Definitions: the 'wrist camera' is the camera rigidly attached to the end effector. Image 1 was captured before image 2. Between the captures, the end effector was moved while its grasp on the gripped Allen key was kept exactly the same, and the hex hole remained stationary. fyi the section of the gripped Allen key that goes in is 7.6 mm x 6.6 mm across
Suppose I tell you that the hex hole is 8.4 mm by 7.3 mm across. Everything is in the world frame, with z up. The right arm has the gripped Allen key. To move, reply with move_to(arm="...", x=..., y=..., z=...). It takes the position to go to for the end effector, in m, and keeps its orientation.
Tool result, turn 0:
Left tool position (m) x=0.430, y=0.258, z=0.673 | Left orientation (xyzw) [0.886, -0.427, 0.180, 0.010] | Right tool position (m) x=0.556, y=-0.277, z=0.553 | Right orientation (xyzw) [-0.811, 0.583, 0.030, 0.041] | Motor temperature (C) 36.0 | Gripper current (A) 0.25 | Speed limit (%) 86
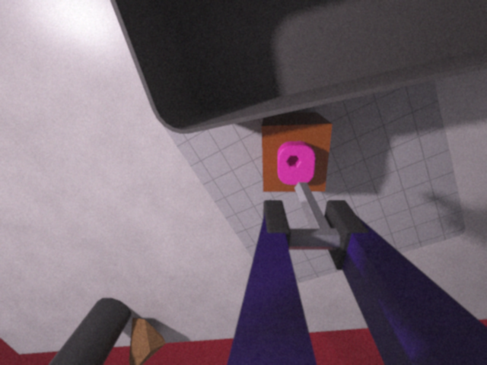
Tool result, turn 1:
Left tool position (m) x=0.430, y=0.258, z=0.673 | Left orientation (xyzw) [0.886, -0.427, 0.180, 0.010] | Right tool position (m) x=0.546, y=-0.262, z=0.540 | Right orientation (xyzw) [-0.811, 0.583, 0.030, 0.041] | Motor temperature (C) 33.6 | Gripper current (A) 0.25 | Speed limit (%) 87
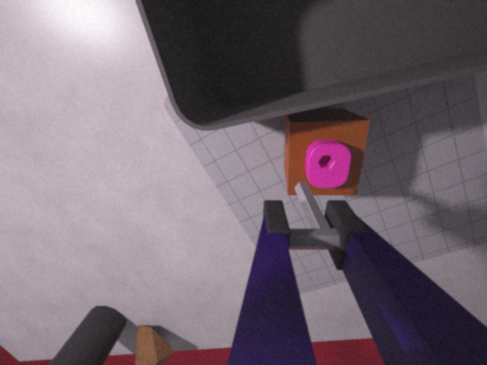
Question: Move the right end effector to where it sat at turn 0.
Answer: move_to(arm="right", x=0.556, y=-0.277, z=0.553)
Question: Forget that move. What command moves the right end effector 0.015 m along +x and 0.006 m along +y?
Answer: move_to(arm="right", x=0.561, y=-0.256, z=0.540)
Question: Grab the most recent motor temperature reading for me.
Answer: 33.6 C
